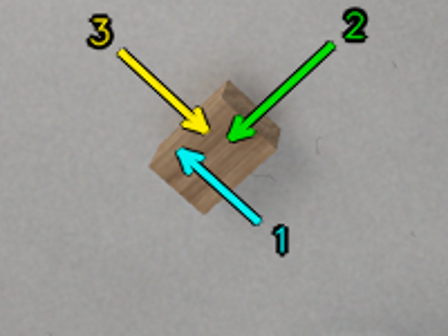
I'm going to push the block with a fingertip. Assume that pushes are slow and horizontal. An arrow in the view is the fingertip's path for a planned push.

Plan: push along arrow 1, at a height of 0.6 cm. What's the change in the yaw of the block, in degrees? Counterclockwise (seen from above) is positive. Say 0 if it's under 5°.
-60
